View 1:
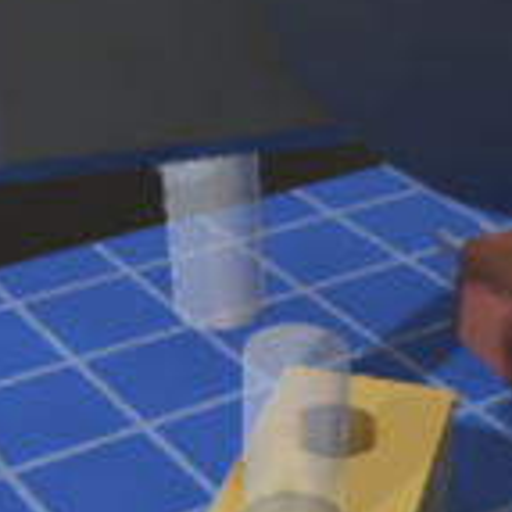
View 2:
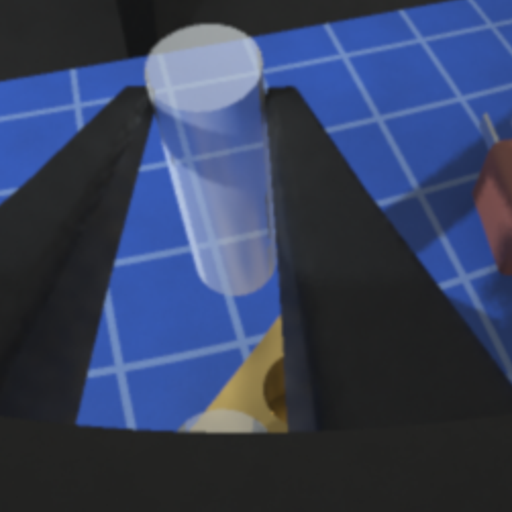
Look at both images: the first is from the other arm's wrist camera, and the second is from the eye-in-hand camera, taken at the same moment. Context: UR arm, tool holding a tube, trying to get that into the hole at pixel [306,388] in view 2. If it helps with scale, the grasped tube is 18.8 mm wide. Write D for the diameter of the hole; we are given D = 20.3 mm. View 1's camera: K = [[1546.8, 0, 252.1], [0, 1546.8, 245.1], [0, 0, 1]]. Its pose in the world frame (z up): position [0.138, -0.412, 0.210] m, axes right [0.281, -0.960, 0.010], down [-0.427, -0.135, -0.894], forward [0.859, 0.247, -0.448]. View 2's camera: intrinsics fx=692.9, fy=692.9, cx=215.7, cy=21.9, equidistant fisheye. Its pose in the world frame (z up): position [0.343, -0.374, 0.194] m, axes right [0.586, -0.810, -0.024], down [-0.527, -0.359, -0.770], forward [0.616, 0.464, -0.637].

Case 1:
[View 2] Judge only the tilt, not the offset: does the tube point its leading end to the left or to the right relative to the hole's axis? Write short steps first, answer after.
Leading end at (236, 261)
50 mm back along its center line: (214, 134)
If it were straight, that would be at (236, 119)
The difference has a component of 18.8 px to the left
At about 5.58 px/mm, that's 18.8 / 5.58 = 3.4 mm
Its rear end leans asin(3.4 / 50) = 4° that way, so its leading end points to the right
=> right
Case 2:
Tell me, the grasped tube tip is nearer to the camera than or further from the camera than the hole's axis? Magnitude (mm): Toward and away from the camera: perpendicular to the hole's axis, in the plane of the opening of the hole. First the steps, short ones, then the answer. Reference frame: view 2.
View 2: leading end at (236, 261), hole at (306, 388)
View 1: leading end at (219, 308), hole at (333, 430)
Let g be the gap along the axis, d the offset away from view 2's camera, and s the offset to the right in view 2
s ≈ -19.2 mm
In view 2 it looks 25.5 mm out along the axis: 0.35 g + 0.92 d + 0.15 s = 25.5
In view 1 it looks 24.5 mm out along the axis: 0.84 g + 0.53 d + 0.15 s = 24.5
Solving: g = 17.3 mm, d = 24.3 mm
=> further, 24.3 mm
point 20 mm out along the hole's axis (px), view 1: (337, 345)
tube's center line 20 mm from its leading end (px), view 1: (214, 227)
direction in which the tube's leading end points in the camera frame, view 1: [0.04, 0.85, 0.53]
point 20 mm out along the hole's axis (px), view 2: (313, 356)
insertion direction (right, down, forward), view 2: [0.02, 0.77, 0.64]
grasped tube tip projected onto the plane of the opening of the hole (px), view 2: (236, 295)
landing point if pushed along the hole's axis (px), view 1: (219, 379)
